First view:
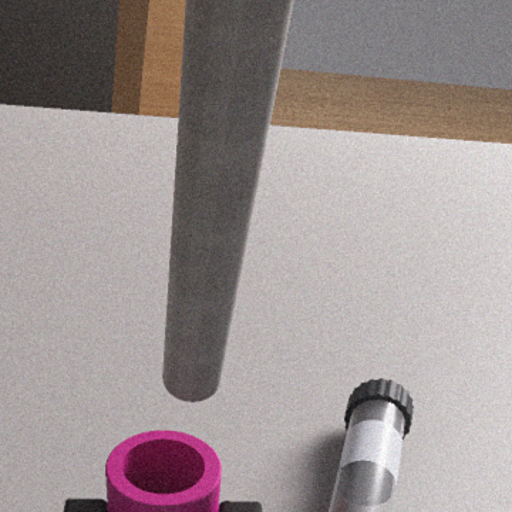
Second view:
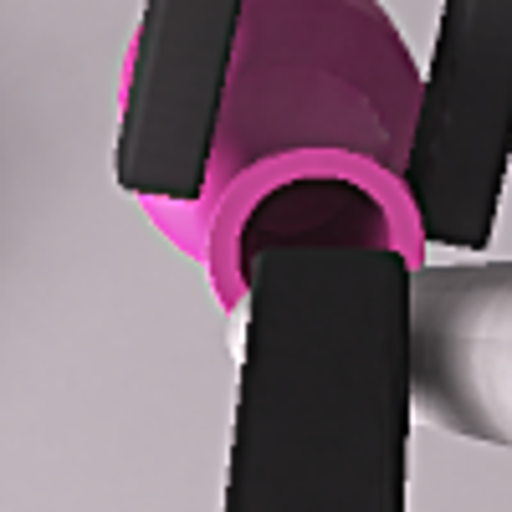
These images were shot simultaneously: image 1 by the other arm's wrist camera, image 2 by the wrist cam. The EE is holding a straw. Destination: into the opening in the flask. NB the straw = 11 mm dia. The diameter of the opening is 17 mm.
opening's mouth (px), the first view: (163, 465)
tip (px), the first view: (191, 377)
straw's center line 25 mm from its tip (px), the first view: (203, 286)
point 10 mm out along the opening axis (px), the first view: (163, 427)
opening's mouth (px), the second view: (316, 250)
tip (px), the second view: (282, 333)
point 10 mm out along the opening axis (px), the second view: (326, 283)
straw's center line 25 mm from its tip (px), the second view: (318, 336)
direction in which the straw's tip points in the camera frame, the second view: [-0.23, 0.05, 0.97]
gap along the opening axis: 20.0 mm
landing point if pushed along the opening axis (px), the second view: (265, 264)
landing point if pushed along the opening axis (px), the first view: (188, 457)
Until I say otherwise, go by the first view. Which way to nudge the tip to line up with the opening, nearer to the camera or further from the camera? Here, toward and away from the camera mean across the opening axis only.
nearer
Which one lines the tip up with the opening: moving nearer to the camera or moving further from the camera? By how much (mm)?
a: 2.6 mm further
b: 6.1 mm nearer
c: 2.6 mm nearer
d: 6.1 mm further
c
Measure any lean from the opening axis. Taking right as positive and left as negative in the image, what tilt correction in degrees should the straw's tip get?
2.3°
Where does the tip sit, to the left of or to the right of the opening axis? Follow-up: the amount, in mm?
right, 5.0 mm
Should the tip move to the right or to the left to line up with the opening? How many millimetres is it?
left, 5.0 mm
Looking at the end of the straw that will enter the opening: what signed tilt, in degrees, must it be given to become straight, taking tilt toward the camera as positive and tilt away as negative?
20.8°
